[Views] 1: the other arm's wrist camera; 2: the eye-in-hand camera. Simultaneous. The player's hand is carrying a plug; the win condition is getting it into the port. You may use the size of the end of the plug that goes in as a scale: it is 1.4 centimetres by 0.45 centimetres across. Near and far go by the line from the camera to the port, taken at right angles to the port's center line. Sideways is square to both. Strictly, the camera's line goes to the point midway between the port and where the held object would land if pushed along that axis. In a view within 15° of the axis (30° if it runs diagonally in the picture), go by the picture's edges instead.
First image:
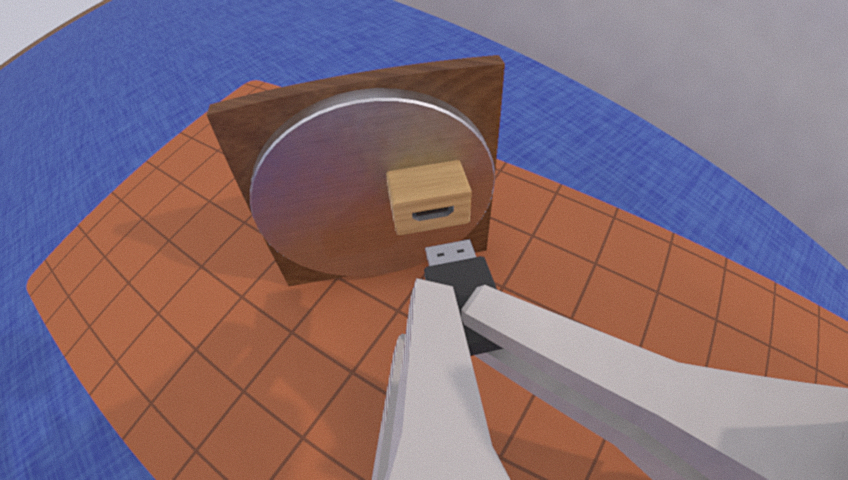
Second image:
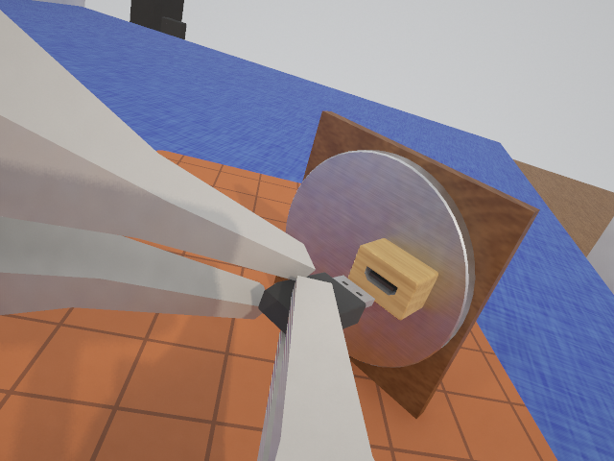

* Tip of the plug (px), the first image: [447, 248]
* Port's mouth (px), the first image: [433, 214]
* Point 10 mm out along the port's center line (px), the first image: [439, 236]
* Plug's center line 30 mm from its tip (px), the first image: [472, 325]
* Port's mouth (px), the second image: [379, 282]
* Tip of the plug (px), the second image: [356, 292]
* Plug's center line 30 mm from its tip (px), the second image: [297, 310]
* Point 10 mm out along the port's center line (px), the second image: [363, 289]
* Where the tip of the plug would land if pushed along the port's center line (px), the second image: [384, 280]
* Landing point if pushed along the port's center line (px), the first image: [436, 209]

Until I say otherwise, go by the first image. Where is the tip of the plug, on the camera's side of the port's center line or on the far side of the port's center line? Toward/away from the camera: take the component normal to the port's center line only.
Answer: Camera's side

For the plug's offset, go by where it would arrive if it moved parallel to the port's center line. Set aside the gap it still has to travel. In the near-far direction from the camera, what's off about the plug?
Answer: It's too near the camera.

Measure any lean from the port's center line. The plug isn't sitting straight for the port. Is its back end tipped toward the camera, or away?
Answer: Toward

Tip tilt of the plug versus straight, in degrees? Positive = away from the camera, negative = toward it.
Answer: +7°

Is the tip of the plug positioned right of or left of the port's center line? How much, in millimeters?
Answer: Right, 1.5 mm

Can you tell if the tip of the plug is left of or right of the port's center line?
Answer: Right

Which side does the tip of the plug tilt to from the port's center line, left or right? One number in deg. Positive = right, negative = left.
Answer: -1

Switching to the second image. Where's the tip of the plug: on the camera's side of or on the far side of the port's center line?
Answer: Camera's side

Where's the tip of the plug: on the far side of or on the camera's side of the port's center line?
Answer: Camera's side
